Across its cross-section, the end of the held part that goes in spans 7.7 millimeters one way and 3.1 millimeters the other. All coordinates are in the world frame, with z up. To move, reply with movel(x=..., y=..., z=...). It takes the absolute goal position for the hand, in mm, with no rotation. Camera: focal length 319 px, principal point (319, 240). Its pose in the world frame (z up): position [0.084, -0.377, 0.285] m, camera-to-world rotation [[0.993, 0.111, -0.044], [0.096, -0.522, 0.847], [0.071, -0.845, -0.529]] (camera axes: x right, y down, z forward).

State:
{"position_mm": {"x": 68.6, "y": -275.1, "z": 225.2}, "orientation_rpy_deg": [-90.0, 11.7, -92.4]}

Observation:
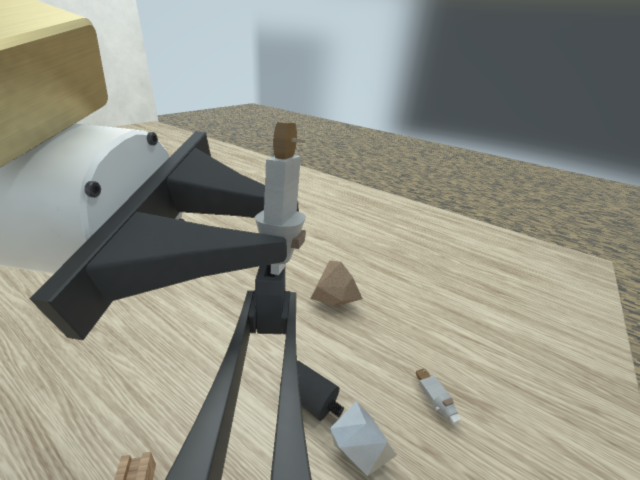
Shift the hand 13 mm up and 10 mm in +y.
movel(x=68.6, y=-265.1, z=238.2)
